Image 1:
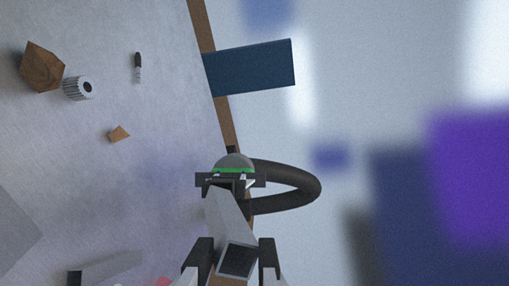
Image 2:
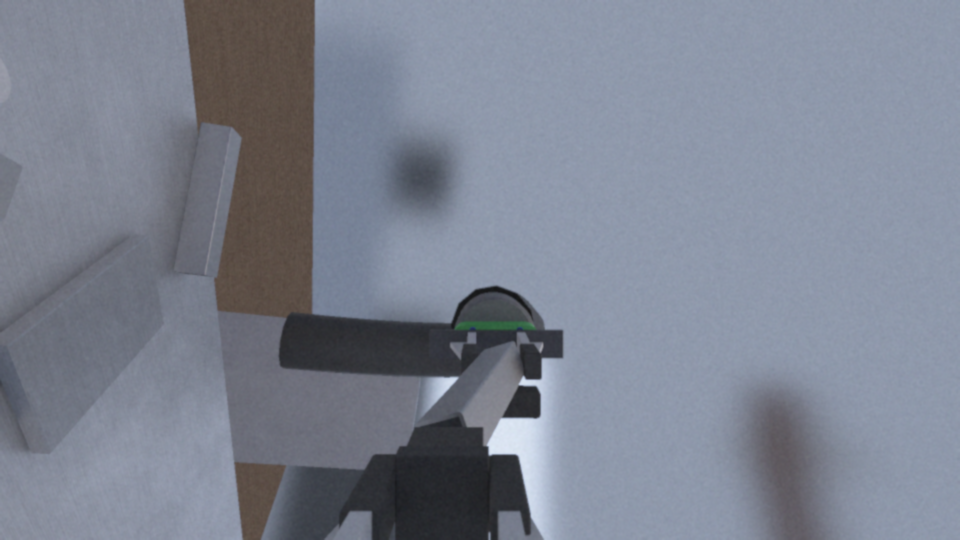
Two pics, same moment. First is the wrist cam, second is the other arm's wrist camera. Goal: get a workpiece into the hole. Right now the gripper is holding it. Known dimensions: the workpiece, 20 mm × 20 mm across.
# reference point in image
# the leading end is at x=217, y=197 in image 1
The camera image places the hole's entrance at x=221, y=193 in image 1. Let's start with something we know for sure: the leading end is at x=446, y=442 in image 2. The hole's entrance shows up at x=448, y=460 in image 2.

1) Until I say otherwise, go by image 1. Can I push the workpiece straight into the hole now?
Not yet. Swing the workpiece's back end 15 deg left and 6 deg up in the image, pivoting on its leading end. Roll it 20 deg counterclockwise, as seen from its back end. Move the workpiece 0.002 m right and 0.001 m up in the image. Then push it straight in.
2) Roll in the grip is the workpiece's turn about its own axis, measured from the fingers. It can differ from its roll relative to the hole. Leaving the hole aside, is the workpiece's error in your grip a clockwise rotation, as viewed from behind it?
Yes
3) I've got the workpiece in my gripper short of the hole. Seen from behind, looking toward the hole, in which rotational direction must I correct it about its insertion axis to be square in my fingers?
Counter-clockwise
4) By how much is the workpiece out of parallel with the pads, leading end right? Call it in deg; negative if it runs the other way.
-15
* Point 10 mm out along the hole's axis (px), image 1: x=219, y=195
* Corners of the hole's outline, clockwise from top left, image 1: x=210, y=182, x=231, y=183, x=231, y=204, x=210, y=204
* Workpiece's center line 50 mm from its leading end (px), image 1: x=224, y=220
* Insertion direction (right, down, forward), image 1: [0.00, -0.01, 1.00]
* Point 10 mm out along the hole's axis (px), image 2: x=450, y=449
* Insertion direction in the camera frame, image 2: [0.00, 0.00, -1.00]
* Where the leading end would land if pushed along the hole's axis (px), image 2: x=443, y=457
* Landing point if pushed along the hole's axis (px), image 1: x=219, y=194
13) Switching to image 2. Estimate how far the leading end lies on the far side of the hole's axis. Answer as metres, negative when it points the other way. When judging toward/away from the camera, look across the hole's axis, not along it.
-0.001
